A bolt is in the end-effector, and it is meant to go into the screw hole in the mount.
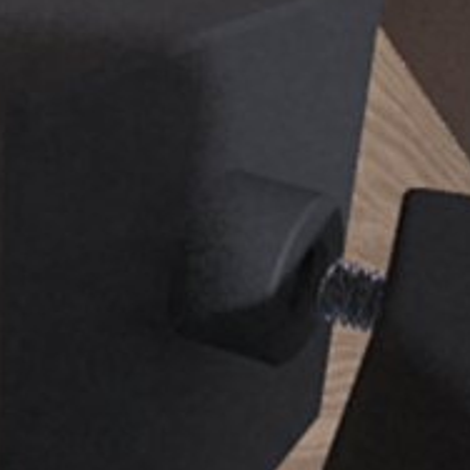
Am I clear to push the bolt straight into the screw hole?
Yes. It's lined up and straight, so push it straight in.
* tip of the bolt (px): [328, 288]
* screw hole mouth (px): [308, 281]
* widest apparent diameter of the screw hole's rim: 68 px
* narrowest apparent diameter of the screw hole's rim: 21 px
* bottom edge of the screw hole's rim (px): [297, 314]
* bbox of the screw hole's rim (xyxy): [293, 248, 322, 314]
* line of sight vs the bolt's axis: 72.8°
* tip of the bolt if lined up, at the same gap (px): [329, 287]
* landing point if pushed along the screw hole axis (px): [308, 282]
